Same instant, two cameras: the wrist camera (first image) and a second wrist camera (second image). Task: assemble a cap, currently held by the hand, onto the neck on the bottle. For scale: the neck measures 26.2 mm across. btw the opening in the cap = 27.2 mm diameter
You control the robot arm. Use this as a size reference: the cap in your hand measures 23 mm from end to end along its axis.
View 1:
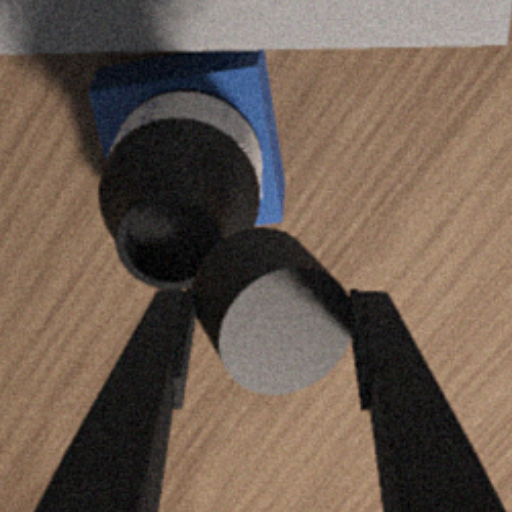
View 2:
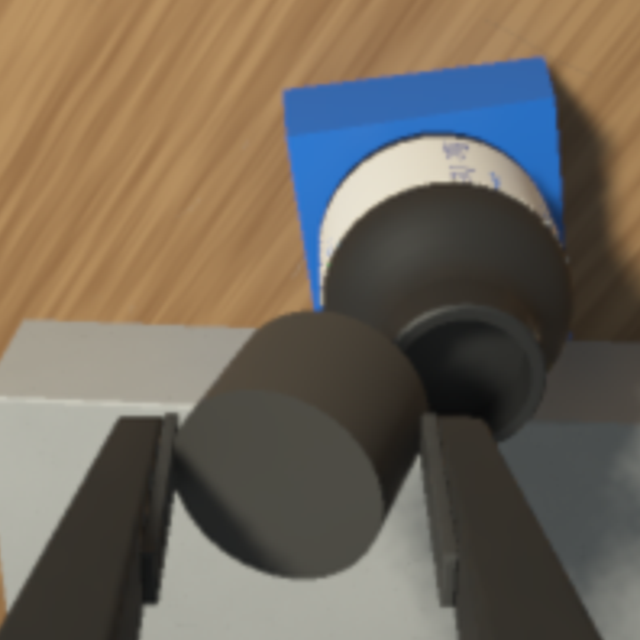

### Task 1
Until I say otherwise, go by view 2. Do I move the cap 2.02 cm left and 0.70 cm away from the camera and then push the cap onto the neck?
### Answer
No. That move goes the wrong way. Tilt the cap's tail end 20 degrees right, pivoting on its leading end. Move the cap 2.02 cm right and 0.70 cm away from the camera. Then guide it straight on.
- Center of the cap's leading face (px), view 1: x=253, y=287
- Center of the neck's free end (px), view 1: x=168, y=244
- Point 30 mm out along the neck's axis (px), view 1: x=153, y=308
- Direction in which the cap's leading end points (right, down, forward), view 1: [-0.33, -0.40, 0.86]
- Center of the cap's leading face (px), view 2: x=329, y=401
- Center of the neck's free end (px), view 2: x=462, y=382
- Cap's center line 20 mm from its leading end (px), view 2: x=281, y=477
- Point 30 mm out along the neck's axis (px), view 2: x=484, y=487
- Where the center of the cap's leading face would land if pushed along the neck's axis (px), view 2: x=328, y=358
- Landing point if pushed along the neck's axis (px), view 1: x=255, y=259
